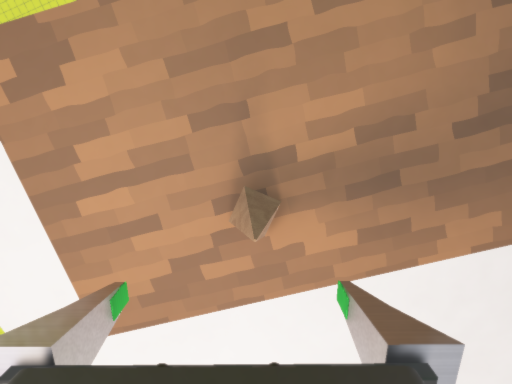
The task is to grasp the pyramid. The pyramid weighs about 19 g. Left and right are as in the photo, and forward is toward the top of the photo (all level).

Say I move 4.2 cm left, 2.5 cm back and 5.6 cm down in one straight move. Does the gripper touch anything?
No.
